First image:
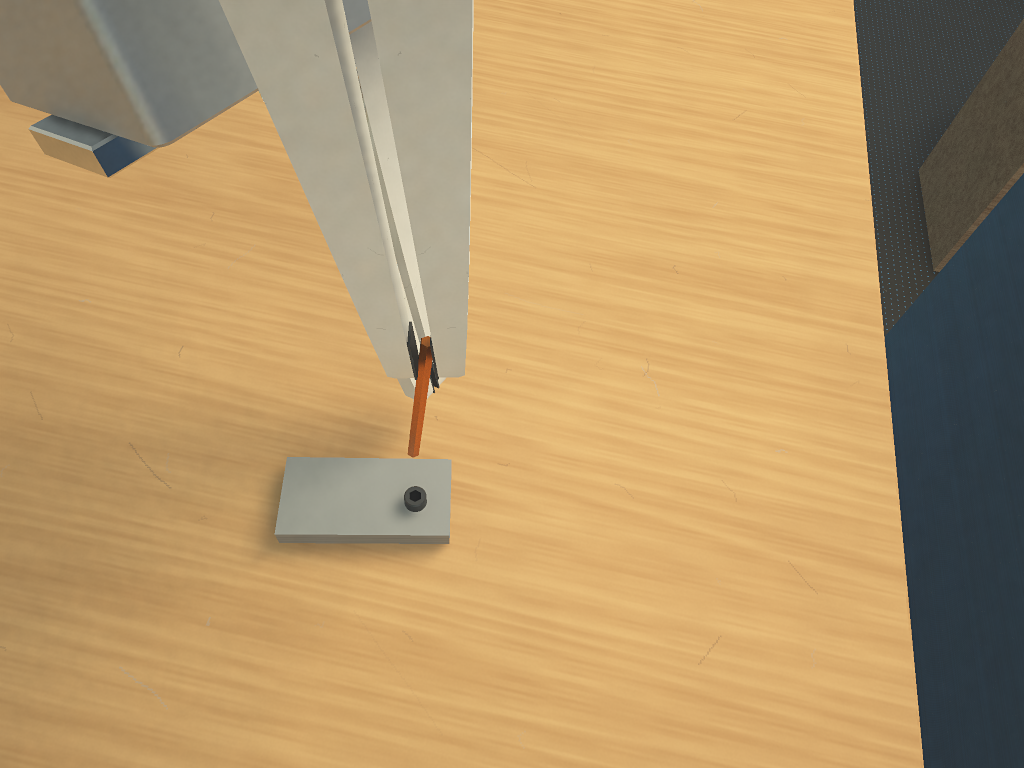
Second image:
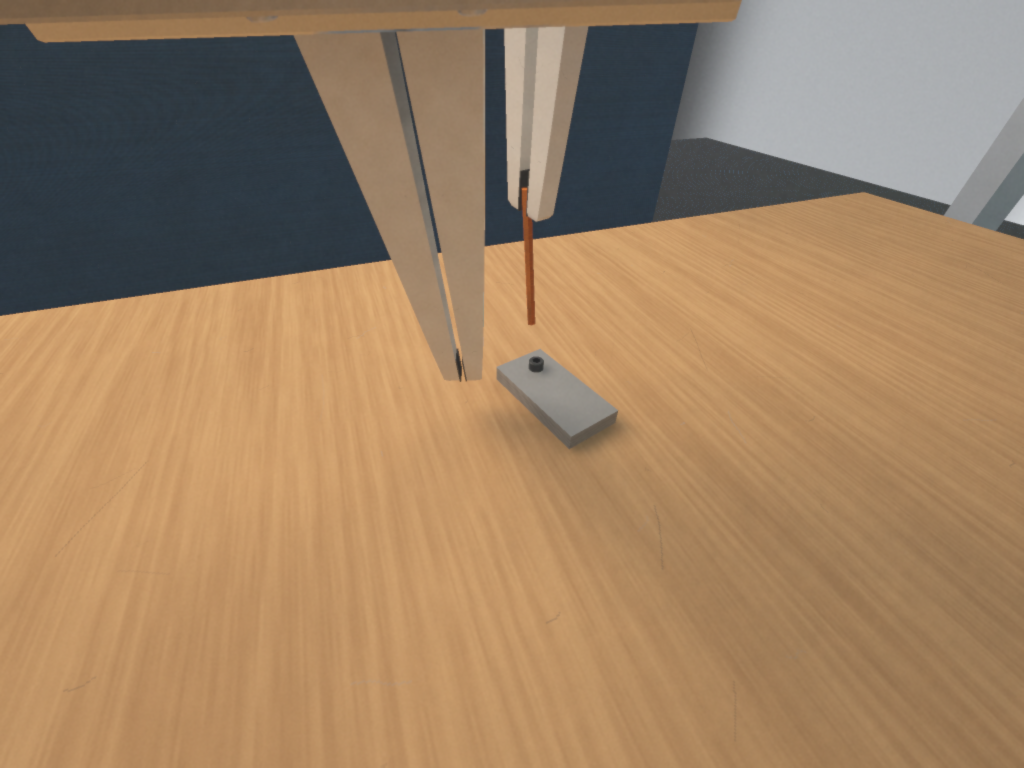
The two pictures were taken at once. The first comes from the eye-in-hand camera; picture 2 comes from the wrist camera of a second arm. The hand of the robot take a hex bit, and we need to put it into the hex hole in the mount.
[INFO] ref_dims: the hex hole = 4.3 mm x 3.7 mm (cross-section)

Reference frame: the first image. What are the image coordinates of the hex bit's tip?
x=413, y=452
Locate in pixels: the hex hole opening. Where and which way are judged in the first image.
x=415, y=495
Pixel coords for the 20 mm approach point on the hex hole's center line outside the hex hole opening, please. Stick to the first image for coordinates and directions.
x=412, y=468
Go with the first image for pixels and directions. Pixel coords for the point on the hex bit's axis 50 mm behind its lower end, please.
x=426, y=354
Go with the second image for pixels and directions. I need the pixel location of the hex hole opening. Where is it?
x=536, y=360
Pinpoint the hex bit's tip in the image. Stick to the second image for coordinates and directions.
x=531, y=323
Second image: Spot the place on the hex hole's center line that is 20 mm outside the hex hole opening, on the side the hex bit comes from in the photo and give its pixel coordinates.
x=539, y=324
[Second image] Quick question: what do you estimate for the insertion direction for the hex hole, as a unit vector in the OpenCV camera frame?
[-0.02, 0.76, 0.65]
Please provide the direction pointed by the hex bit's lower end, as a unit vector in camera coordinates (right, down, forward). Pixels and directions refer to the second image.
[0.06, 0.80, 0.60]
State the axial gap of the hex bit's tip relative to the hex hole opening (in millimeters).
22.1 mm
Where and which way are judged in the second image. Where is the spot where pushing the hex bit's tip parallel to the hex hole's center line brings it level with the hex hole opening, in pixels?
x=529, y=363
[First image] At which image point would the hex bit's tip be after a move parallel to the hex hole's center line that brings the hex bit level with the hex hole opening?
x=415, y=483
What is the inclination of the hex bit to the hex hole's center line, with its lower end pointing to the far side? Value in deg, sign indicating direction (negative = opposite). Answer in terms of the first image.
-1
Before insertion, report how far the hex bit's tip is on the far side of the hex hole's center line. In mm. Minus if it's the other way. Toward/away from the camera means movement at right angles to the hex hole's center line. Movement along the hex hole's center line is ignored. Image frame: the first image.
4.3
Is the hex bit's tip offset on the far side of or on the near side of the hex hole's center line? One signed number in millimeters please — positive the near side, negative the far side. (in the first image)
-4.3
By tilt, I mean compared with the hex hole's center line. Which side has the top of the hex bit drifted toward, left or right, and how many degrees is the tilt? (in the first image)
Right, 6°
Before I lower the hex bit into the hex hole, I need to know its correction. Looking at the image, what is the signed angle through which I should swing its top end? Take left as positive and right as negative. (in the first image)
6°
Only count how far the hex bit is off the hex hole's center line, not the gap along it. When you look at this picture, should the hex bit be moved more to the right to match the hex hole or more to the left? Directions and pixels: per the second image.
right
